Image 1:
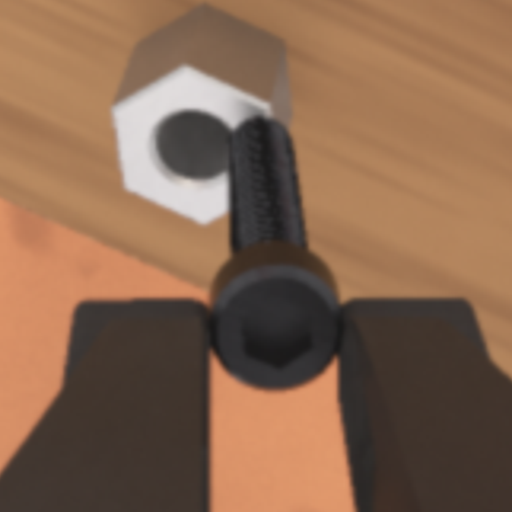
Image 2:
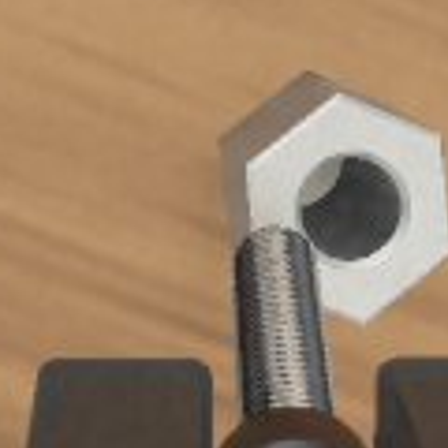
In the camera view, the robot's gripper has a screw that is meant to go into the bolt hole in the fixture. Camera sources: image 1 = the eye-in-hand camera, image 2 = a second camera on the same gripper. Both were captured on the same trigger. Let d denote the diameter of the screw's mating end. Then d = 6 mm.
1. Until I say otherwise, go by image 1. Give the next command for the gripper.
Swing the screw's back end 6° left and 13° away from the camera, pivoting on its tip. Move the screw 6 mm left and 4 mm away from the camera. Then guide it straight in.
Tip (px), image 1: (259, 146)
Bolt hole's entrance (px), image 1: (194, 149)
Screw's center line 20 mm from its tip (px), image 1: (269, 248)
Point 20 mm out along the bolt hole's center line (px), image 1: (154, 291)
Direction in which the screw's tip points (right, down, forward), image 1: [-0.03, -0.18, 0.98]
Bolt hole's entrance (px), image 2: (352, 210)
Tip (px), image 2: (274, 264)
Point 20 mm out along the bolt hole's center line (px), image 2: (425, 276)
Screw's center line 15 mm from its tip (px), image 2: (282, 367)
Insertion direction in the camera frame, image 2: [-0.18, 0.02, 0.98]
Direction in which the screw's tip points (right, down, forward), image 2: [-0.03, -0.18, 0.98]
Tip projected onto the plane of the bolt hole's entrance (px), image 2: (266, 254)
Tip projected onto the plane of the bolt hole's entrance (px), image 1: (264, 127)
